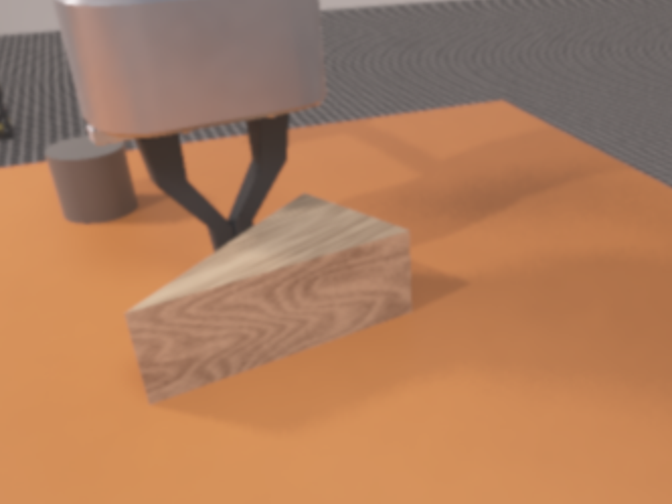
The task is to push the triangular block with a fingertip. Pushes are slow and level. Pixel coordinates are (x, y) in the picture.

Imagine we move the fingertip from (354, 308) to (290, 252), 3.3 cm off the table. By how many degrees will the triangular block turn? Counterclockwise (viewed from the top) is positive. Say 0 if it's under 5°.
0
